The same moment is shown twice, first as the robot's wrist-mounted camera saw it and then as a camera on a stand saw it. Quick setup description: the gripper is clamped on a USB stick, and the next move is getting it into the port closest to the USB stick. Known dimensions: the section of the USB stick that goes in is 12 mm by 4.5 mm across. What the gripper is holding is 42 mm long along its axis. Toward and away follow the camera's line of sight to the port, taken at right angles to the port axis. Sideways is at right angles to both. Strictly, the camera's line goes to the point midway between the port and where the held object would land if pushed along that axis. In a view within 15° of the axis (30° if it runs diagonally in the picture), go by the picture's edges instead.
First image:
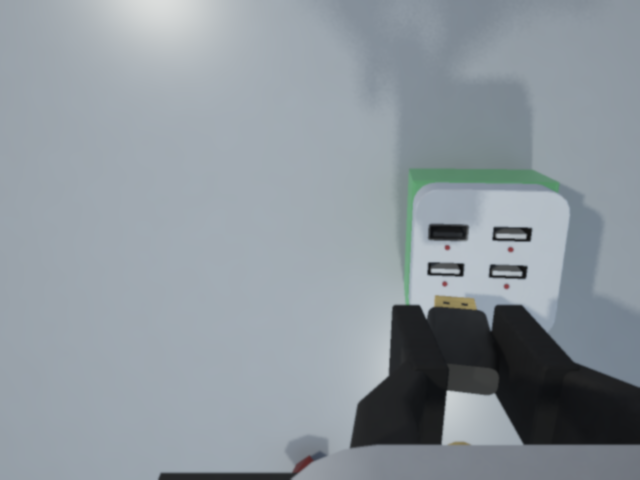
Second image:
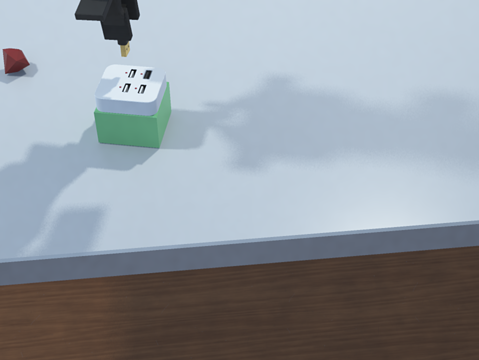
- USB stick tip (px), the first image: [453, 302]
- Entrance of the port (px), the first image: [445, 269]
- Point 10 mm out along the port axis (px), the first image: [449, 279]
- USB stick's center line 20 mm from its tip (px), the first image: [458, 333]
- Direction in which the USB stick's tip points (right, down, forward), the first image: [0.20, -0.29, 0.94]
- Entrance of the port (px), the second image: [132, 73]
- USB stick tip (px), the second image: [125, 53]
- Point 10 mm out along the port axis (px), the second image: [131, 63]
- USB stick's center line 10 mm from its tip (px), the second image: [124, 43]
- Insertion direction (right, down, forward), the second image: [0.00, 0.73, 0.68]
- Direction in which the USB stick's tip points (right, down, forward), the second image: [0.01, 0.78, 0.63]
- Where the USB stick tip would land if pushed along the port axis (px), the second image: [128, 73]
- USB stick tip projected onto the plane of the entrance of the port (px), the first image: [446, 279]

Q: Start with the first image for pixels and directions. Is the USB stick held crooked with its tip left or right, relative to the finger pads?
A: Right

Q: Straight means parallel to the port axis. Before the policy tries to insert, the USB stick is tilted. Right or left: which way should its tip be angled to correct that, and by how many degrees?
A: Left, 4 degrees

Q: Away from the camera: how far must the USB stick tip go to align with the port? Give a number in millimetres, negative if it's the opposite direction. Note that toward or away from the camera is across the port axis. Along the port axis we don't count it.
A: -4
